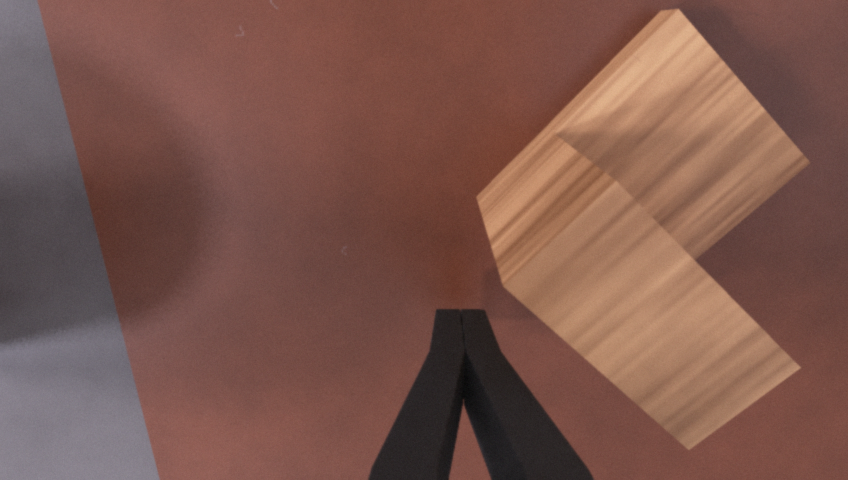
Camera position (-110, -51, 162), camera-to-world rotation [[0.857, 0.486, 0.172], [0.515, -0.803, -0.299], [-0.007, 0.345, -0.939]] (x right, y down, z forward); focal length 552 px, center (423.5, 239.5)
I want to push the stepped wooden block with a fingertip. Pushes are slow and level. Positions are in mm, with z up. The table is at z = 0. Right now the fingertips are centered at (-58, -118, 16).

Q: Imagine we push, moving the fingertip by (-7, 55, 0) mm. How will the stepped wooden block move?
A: It slides, and turns clockwise by about 40° (seen from above).
